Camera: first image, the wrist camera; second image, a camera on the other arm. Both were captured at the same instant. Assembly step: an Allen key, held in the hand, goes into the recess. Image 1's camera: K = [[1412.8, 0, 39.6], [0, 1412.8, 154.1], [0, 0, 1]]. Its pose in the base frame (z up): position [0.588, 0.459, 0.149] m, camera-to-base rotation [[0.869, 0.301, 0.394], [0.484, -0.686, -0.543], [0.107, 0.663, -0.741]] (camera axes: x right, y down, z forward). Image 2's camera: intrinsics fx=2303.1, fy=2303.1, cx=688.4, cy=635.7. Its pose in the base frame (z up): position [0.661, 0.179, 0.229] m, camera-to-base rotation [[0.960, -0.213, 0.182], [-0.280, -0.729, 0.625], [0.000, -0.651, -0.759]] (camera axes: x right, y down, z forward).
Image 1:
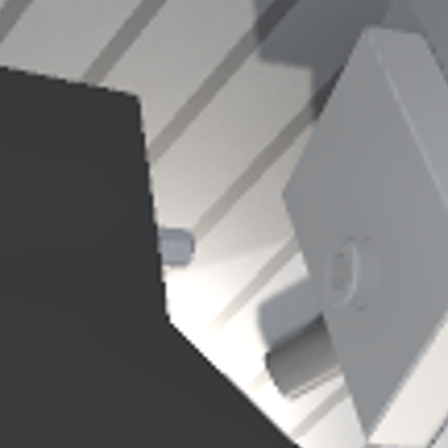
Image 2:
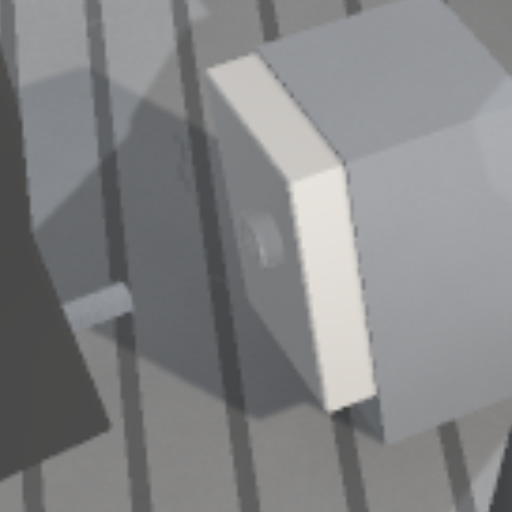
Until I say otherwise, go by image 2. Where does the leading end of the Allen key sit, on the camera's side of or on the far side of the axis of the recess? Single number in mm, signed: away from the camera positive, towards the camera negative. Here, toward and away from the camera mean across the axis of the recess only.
0.5
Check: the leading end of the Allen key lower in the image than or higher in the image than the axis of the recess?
lower
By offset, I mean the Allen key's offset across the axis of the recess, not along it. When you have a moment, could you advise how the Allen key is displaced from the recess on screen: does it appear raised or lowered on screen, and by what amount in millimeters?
Lowered, 1.0 mm
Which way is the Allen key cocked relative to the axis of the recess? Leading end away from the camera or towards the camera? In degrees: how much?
0°
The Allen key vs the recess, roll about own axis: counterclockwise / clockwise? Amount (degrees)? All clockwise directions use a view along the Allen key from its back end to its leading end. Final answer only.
1° counterclockwise
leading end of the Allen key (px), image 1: (189, 249)
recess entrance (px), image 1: (338, 271)
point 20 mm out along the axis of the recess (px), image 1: (144, 249)
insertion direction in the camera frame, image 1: [0.96, 0.12, 0.25]
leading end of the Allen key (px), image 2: (128, 294)
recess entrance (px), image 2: (250, 242)
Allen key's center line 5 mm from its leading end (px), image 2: (86, 310)
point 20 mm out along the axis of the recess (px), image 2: (84, 300)
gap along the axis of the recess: 15.2 mm
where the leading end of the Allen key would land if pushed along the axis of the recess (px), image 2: (252, 250)
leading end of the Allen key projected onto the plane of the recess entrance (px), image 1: (334, 265)
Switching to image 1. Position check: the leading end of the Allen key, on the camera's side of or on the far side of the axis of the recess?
far side
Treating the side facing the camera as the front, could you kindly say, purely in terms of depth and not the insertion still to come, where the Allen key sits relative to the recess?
Behind it
